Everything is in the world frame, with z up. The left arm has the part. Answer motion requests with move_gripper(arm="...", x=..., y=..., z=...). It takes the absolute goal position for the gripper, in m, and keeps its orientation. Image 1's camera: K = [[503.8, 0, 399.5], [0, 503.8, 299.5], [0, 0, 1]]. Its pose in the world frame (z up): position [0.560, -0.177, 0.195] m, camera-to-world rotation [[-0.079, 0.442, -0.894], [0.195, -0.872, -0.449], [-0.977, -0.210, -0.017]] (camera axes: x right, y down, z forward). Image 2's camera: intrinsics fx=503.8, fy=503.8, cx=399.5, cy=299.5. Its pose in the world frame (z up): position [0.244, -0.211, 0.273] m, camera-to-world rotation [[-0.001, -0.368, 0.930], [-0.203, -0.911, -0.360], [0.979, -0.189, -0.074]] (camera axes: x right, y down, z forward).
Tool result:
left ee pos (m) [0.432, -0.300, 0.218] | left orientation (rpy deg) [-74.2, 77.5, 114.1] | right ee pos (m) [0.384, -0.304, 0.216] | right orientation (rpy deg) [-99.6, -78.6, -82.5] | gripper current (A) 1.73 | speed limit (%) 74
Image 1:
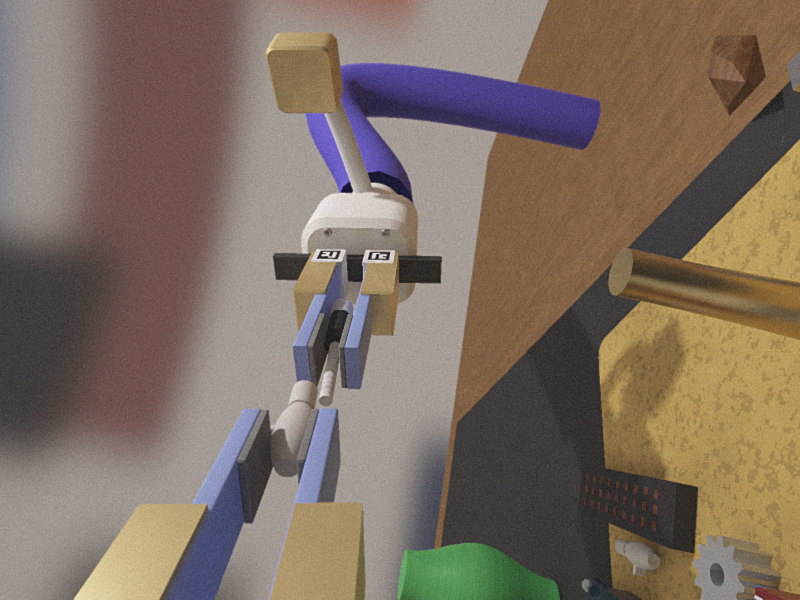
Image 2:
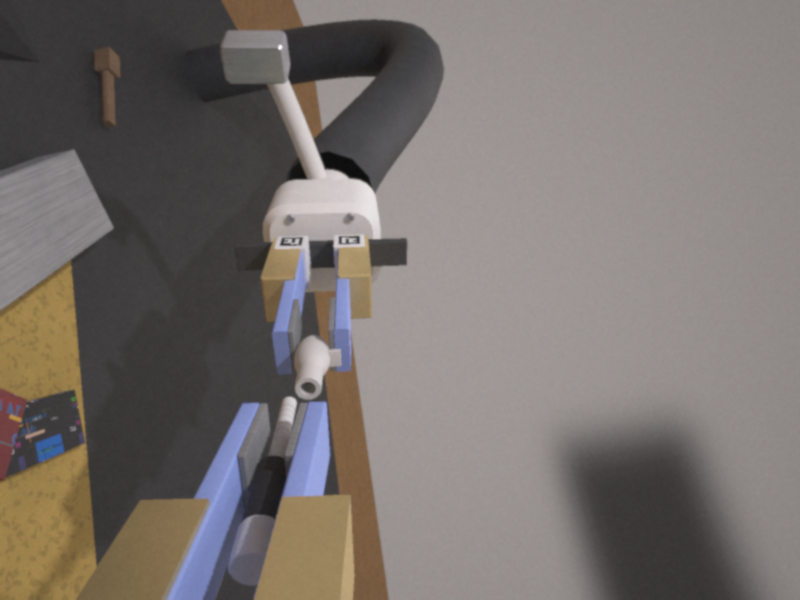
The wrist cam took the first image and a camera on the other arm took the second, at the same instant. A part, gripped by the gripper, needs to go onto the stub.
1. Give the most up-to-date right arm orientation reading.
[-99.6, -78.6, -82.5]
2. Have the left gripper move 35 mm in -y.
move_gripper(arm="left", x=0.432, y=-0.335, z=0.218)
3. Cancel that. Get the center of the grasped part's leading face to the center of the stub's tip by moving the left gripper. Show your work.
Now at [0.432, -0.300, 0.218]
Move by [-0.001, -0.004, -0.008]
x: 0.432 - 0.001 = 0.431
y: -0.300 - 0.004 = -0.304
z: 0.218 - 0.008 = 0.210
=> move_gripper(arm="left", x=0.431, y=-0.304, z=0.210)
